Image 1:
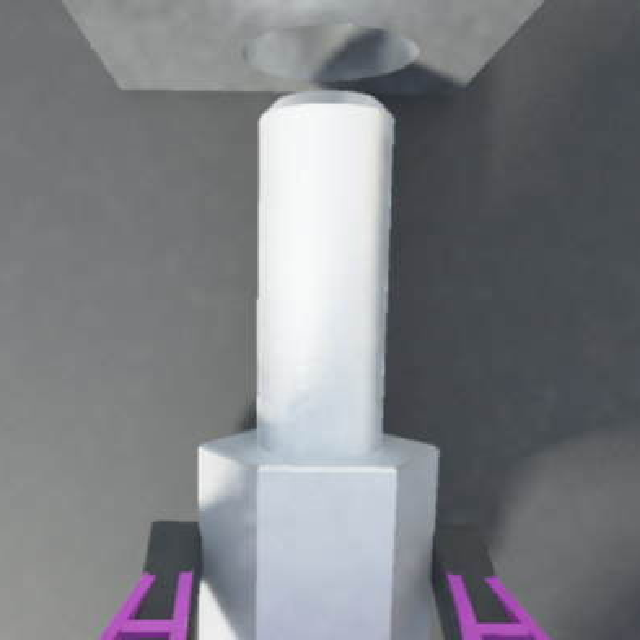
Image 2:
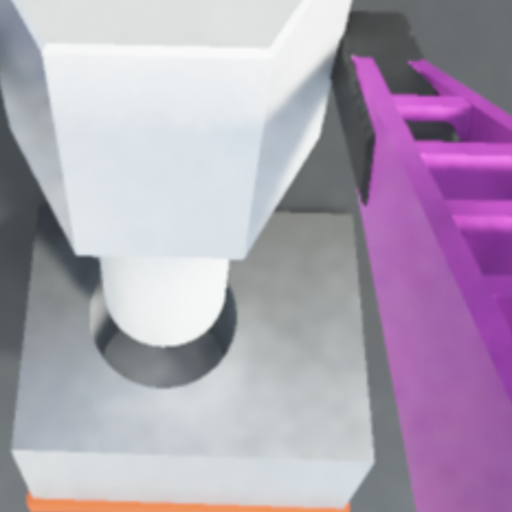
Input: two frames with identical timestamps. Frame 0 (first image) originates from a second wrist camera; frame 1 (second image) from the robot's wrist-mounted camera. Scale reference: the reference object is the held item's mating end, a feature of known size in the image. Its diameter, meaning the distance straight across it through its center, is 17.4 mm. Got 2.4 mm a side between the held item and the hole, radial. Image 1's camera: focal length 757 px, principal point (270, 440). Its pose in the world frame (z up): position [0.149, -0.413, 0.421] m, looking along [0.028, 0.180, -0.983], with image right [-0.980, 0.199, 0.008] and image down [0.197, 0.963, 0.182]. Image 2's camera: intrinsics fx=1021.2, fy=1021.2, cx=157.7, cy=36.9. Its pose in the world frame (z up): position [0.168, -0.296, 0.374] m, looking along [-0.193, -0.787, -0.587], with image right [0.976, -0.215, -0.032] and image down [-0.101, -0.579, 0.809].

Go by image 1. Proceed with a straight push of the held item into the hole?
Yes. It's lined up and straight, so push it straight in.
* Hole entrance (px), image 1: (329, 55)
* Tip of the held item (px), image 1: (326, 104)
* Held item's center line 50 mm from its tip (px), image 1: (318, 478)
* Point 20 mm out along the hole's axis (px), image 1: (325, 218)
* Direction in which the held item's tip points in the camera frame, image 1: [0.01, -0.98, -0.18]
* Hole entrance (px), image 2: (163, 314)
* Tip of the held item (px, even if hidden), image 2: (164, 291)
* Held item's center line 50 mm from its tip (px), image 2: (163, 112)
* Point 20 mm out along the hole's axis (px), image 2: (163, 259)
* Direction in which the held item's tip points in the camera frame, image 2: [0.01, 0.59, 0.81]
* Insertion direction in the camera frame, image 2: [0.00, 0.59, 0.81]
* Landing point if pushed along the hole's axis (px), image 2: (164, 306)
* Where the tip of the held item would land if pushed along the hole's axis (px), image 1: (328, 58)
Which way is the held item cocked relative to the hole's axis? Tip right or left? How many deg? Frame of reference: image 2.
Right, 0.1°
